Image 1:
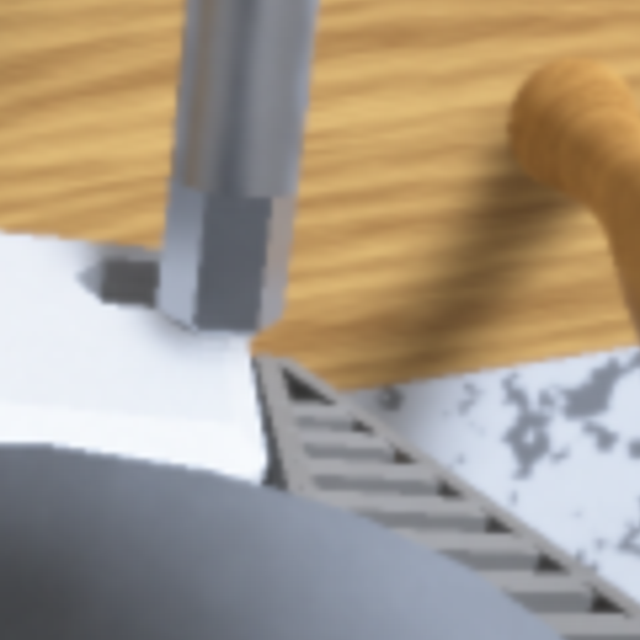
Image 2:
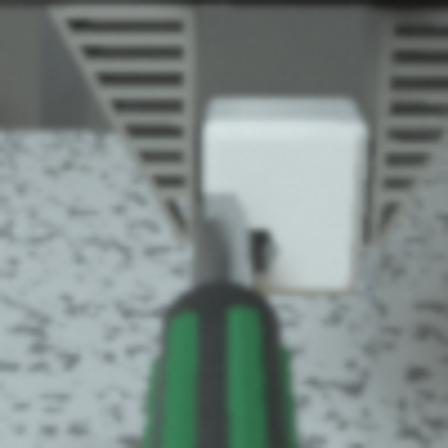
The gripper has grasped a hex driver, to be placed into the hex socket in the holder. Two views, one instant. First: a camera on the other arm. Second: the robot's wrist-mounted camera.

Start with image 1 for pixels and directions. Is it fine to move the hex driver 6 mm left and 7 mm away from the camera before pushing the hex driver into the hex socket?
No. Tilt the hex driver's rear end 6° towards the camera, pivoting on its leading end. Then make that move, and guide it straight in.

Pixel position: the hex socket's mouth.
[136, 283]

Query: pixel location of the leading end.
[219, 319]

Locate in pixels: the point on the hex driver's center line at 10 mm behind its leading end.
[234, 181]

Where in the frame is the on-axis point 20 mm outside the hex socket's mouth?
[165, 24]

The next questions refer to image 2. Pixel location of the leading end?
[220, 210]

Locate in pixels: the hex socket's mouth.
[253, 251]

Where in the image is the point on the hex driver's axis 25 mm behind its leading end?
[220, 293]

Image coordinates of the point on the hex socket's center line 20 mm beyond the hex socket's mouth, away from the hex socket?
[255, 304]

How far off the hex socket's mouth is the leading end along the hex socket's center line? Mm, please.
1 mm

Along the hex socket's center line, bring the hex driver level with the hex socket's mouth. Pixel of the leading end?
[220, 208]

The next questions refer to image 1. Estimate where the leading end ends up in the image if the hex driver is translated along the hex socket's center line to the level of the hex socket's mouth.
[216, 336]
